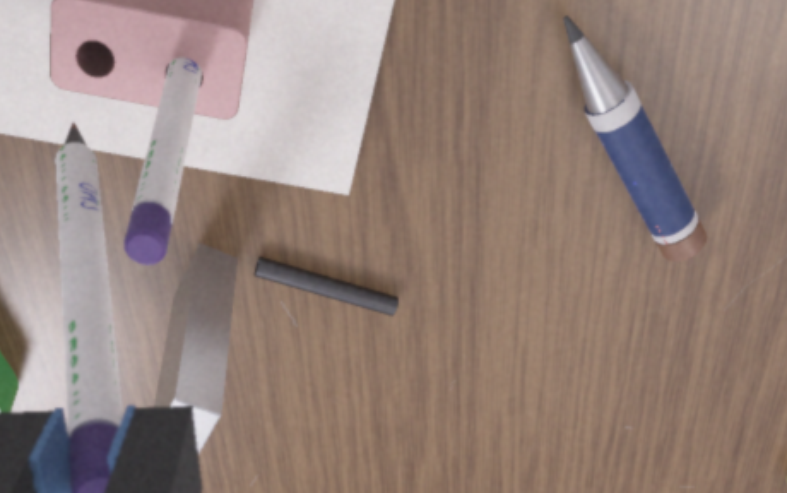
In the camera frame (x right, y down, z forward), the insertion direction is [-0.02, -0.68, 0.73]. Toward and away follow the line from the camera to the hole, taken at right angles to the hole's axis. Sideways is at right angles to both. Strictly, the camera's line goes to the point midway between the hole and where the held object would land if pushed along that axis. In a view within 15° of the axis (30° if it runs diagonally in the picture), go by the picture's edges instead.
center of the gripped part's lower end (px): (73, 124)
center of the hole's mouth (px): (95, 59)
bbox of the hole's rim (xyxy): [75, 40, 115, 77]
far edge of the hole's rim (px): (89, 75)
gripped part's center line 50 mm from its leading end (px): (81, 232)
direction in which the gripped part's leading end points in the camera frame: [-0.23, -0.66, 0.71]
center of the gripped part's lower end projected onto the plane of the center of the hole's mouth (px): (97, 61)
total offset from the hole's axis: 0.8 mm
